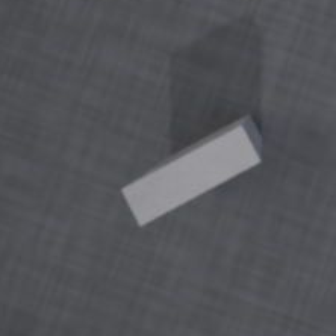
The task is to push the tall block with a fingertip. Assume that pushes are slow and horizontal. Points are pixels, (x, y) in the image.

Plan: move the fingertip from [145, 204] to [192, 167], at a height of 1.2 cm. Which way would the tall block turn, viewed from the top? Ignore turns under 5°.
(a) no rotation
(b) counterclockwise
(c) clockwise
a

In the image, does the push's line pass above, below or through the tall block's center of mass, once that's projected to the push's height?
Through it

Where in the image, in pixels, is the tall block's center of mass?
[206, 158]

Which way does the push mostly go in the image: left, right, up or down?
right
